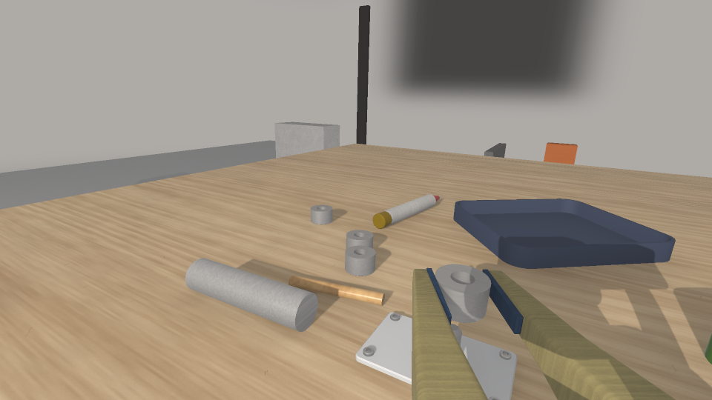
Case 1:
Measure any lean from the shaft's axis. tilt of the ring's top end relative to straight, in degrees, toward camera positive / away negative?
+3°
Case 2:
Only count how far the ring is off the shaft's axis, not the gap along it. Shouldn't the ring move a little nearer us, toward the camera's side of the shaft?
No
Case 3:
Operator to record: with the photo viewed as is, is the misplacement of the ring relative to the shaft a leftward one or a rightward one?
Rightward
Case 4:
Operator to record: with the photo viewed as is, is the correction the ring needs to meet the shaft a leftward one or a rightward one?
Leftward
